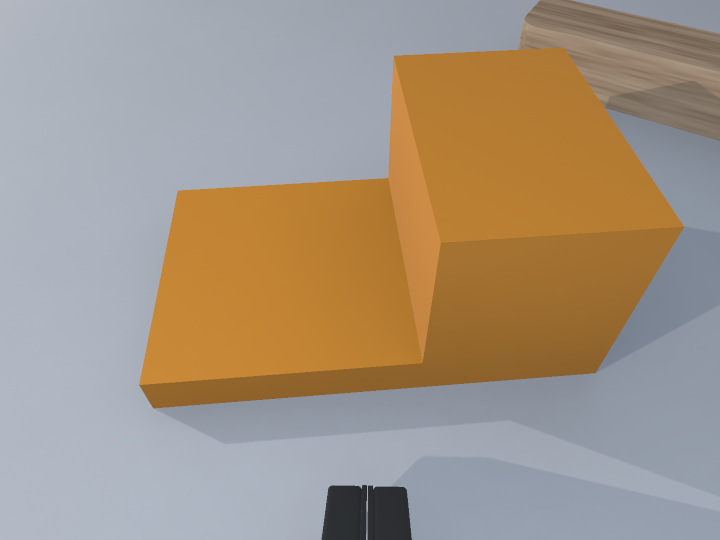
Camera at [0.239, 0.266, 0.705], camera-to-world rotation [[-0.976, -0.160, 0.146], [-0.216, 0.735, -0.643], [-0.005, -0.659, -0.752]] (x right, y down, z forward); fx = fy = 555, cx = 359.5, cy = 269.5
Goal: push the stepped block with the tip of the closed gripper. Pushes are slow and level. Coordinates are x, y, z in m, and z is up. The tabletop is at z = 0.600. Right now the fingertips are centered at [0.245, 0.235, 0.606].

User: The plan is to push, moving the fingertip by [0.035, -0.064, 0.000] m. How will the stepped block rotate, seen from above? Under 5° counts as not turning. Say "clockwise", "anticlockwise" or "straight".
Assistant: clockwise
